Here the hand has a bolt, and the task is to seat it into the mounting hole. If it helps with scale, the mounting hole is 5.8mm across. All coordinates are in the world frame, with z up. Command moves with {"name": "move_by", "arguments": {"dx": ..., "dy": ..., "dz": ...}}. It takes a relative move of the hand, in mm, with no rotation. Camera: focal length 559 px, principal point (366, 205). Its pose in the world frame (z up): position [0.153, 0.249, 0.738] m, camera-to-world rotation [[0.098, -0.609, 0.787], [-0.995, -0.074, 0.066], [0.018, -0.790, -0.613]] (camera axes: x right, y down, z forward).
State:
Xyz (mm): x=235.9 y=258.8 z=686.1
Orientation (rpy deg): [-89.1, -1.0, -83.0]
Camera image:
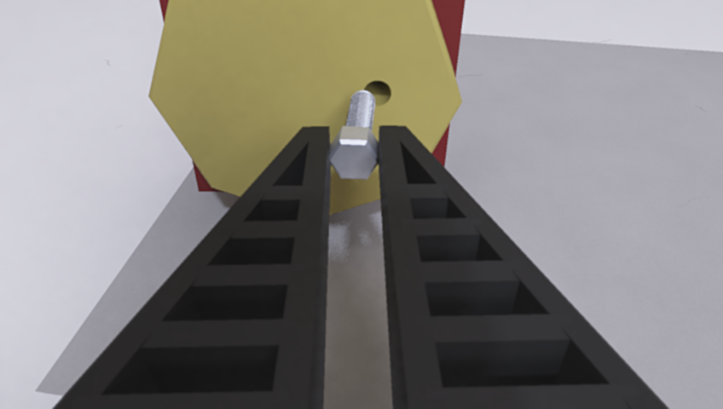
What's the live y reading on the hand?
258.8

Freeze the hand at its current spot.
{"name": "move_by", "arguments": {"dx": 0.0, "dy": 0.0, "dz": 0.0}}

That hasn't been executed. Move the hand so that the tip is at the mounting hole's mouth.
{"name": "move_by", "arguments": {"dx": 5.0, "dy": -2.4, "dz": -0.6}}

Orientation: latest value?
[-89.1, -1.0, -83.0]
